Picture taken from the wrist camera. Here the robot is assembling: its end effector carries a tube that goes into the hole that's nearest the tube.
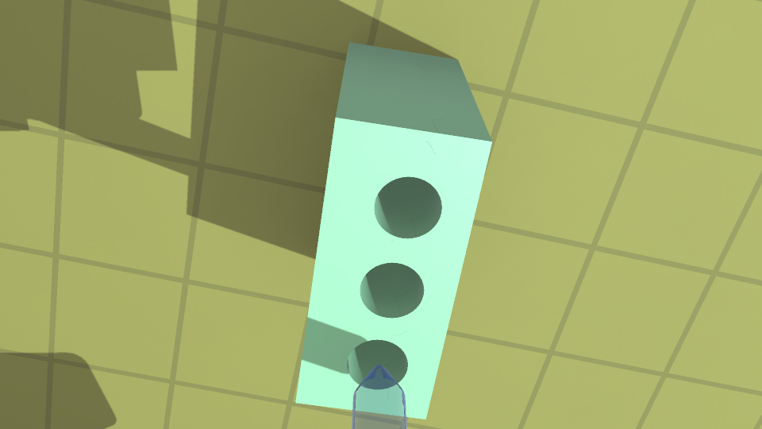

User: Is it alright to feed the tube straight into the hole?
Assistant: Yes. It's lined up and straight, so slide it straight in.

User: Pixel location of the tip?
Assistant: (379, 369)

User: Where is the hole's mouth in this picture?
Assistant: (377, 365)

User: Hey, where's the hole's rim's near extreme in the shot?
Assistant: (377, 339)

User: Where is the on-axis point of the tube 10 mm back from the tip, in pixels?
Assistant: (379, 404)

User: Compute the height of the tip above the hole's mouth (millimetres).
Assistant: 1.6

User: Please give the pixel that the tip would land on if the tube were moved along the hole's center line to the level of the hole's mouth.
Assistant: (379, 364)

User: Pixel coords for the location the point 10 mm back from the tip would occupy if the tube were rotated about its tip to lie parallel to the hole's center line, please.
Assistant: (379, 404)

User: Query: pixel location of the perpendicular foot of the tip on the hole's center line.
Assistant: (377, 370)
